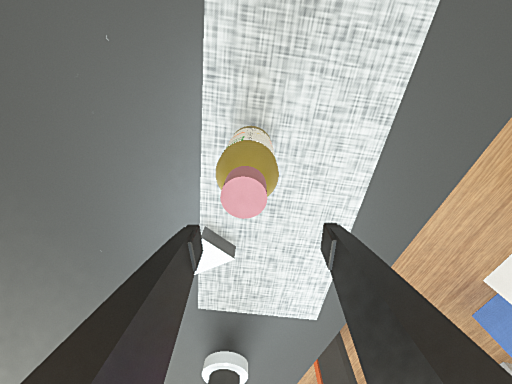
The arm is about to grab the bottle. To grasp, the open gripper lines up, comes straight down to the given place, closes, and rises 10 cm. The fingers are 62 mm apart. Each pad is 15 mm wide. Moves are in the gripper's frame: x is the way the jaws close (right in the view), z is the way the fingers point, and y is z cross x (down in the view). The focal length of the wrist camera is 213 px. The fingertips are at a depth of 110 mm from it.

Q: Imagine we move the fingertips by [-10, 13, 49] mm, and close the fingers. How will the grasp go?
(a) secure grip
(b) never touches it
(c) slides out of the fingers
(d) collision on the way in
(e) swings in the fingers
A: c

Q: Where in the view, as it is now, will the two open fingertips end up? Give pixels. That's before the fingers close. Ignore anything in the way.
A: [207, 212] and [289, 211]

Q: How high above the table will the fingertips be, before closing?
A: 105 mm
